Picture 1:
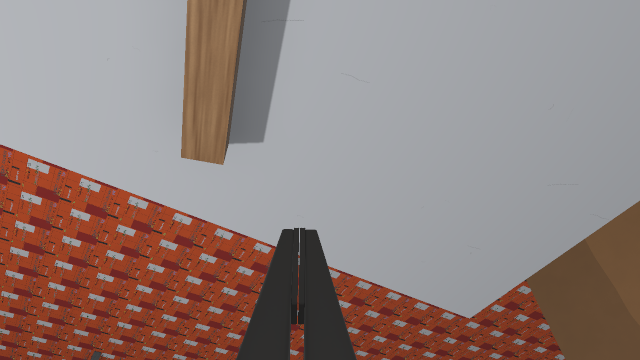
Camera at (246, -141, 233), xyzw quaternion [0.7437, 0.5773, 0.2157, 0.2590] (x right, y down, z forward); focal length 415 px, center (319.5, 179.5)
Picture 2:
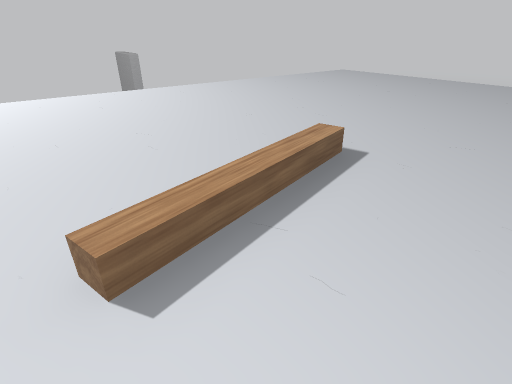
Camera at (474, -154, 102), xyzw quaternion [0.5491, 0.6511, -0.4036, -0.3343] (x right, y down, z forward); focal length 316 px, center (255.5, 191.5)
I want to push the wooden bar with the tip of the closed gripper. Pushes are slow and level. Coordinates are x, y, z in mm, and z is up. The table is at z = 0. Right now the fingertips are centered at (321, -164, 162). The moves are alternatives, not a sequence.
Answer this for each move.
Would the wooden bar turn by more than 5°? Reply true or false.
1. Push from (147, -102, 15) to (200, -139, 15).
false
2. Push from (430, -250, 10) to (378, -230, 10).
false
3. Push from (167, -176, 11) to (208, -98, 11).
true
